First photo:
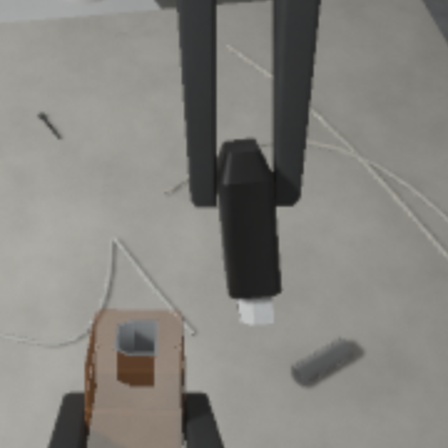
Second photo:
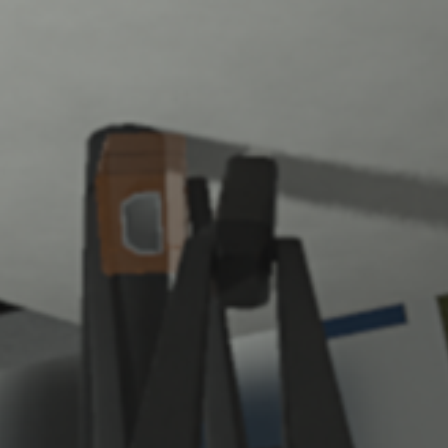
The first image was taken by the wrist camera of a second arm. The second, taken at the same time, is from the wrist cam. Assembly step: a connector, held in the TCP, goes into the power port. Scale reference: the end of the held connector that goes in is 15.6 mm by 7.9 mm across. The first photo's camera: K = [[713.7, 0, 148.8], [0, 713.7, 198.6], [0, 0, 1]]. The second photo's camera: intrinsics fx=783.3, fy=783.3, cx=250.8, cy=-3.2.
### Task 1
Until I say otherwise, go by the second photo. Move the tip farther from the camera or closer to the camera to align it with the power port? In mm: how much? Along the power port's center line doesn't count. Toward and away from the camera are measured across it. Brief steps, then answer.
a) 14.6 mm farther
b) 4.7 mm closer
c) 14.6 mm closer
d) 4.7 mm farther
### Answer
The second photo: tip at (254, 176), power port at (142, 223)
The first photo: tip at (254, 311), power port at (136, 337)
Let g be the gap along the axis, d the offset away from the second photo's camera, and s the offset to the right in the second photo
s ≈ 28.4 mm
In the second photo it looks -14.7 mm out along the axis: 0.54 g + 0.84 d - 0.1 s = -14.7
In the first photo it looks 6.4 mm out along the axis: 0.88 g - 0.47 d - 0.04 s = 6.4
Solving: g = 0.8 mm, d = -14.6 mm
Answer: a

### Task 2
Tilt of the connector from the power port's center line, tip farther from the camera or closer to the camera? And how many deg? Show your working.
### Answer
If it were straight, the connector would be seen about 29° from end-on
It's seen about 30° from end-on
Its back end leans 30 - 29 = 1° farther from the camera, so its tip points closer to the camera
Answer: closer, 1°

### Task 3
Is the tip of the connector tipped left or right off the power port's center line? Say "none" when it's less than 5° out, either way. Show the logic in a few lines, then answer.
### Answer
Tip at (254, 176)
30 mm back along its center line: (243, 245)
If it were straight, that would be at (261, 244)
The difference has a component of 17.6 px left
At about 4.57 px/mm, that's 17.6 / 4.57 = 3.9 mm
Its back end leans asin(3.9 / 30) = 7° that way, so its tip points right
Answer: right

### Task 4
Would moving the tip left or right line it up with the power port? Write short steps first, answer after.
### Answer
Tip at (254, 176), power port at (142, 223)
Gap along the axis ≈ 0.7 mm
Pushed straight in, it lands at (253, 174)
Its miss has a component of 110.5 px right
Scale that way ≈ 3.9 px/mm
Offset = 110.5 / 3.9 = 28.3 mm
Answer: left

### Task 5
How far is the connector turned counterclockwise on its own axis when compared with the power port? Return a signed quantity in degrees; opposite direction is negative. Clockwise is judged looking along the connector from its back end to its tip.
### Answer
-2
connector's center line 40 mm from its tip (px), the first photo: (241, 157)
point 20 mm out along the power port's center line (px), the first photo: (137, 257)
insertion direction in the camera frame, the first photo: [-0.01, 0.95, 0.30]
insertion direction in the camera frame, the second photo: [-0.05, -0.28, 0.96]
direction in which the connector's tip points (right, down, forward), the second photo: [0.08, -0.28, 0.96]
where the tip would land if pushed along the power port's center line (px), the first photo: (254, 314)

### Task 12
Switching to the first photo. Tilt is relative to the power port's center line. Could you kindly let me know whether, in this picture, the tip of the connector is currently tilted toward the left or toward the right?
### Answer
The tip is tilted toward the right.

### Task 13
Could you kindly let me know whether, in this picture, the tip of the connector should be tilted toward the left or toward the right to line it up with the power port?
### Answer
The tip should be tilted toward the left.

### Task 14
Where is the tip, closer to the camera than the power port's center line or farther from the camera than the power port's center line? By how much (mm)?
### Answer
farther, 14.7 mm

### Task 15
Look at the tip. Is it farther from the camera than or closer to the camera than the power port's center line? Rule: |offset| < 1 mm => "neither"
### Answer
farther
